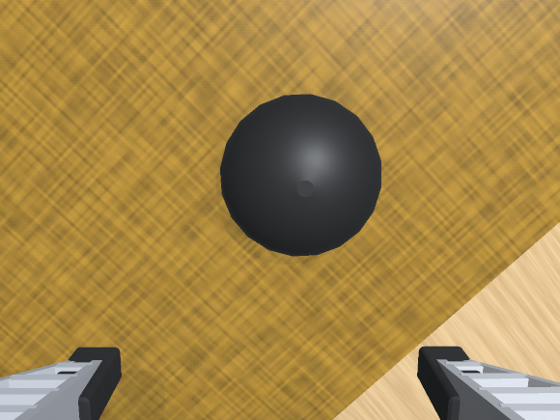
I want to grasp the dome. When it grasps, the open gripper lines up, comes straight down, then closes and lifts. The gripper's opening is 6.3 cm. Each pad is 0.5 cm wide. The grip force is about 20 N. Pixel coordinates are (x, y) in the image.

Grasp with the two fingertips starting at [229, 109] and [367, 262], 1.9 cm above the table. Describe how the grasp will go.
It slips out of the fingers as they lift.
